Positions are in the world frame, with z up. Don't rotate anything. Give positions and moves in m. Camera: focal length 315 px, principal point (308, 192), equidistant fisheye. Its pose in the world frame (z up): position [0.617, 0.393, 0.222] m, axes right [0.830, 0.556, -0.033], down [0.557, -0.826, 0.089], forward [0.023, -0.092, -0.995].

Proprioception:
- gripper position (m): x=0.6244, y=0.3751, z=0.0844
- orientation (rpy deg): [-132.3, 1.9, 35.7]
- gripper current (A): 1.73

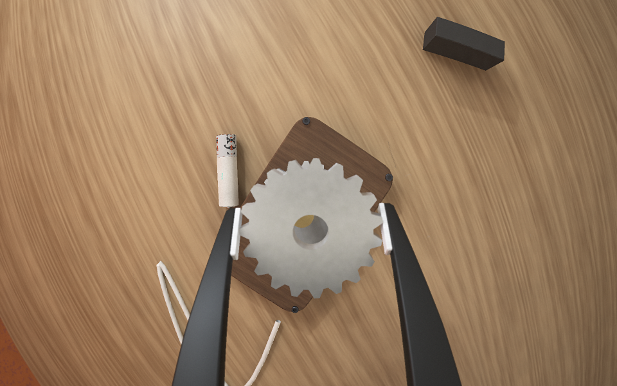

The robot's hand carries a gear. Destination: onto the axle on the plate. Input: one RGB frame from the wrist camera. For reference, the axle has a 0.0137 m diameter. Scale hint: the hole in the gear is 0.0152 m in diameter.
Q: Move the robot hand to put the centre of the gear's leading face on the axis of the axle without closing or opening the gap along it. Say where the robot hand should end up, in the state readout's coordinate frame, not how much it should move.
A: x=0.6195, y=0.3713, z=0.0844

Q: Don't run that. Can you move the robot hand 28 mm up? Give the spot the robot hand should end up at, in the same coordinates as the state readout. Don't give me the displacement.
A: x=0.6244, y=0.3751, z=0.1124
